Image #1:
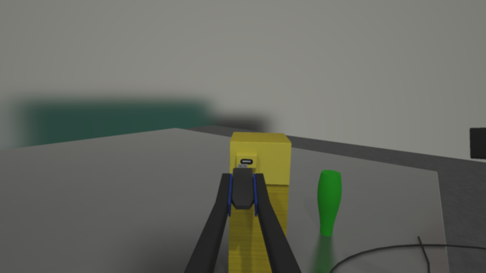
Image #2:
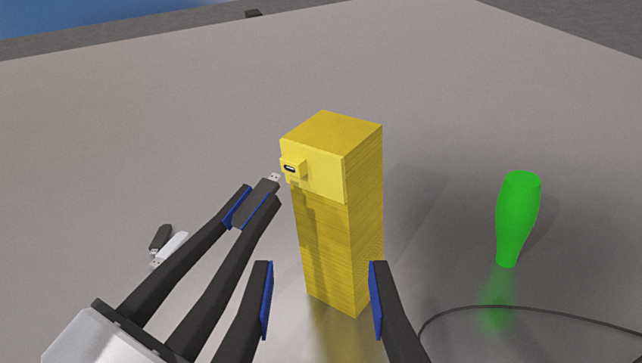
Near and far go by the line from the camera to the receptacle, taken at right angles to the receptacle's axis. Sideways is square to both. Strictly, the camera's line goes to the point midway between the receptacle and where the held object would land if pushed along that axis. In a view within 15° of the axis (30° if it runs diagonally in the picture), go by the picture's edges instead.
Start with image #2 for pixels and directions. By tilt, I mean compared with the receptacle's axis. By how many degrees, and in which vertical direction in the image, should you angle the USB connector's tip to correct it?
14° down

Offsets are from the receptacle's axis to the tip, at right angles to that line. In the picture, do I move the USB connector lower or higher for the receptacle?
Move it lower in the picture.

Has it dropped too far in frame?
No

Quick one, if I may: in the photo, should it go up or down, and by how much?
Down, 1.9 mm

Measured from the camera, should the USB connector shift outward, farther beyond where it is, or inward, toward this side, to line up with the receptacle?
Inward

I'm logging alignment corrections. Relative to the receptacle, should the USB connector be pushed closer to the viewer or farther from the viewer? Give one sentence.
It should be pushed closer to the viewer.

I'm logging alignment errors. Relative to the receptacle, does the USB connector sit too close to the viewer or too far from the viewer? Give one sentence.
It sits too far from the viewer.

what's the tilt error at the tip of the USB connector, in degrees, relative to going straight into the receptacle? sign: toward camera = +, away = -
+10°
